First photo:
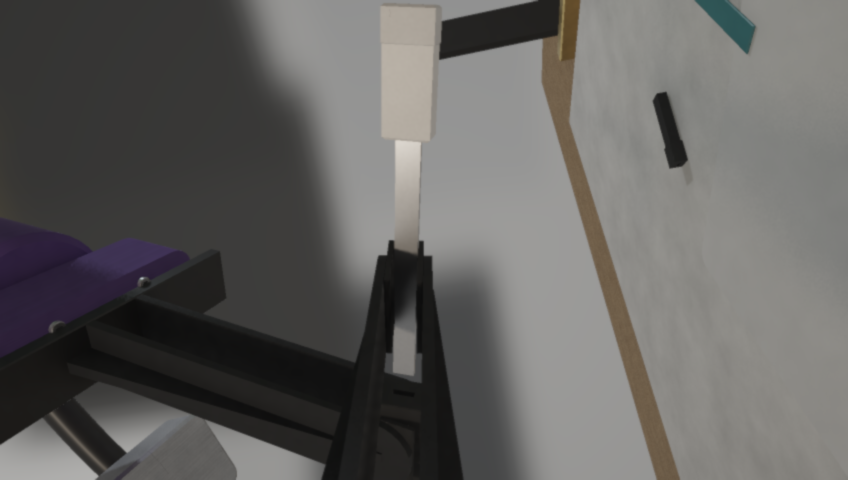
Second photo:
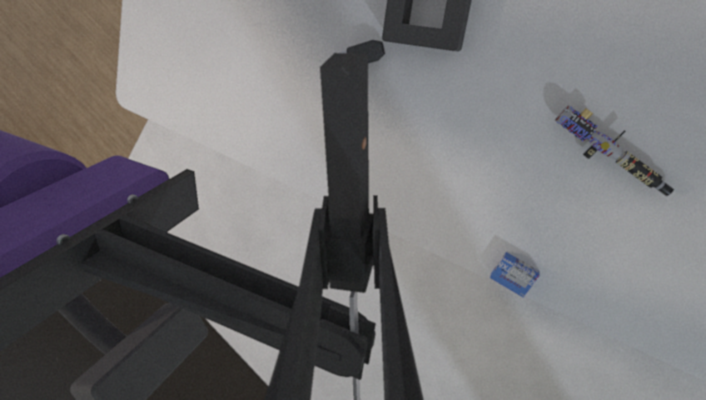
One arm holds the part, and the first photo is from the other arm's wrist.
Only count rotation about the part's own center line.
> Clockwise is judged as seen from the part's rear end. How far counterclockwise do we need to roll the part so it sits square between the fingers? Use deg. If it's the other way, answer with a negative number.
11
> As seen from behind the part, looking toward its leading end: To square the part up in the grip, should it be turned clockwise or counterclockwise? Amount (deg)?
Counterclockwise, 11 deg
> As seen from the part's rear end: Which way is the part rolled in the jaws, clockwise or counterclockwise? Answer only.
Clockwise
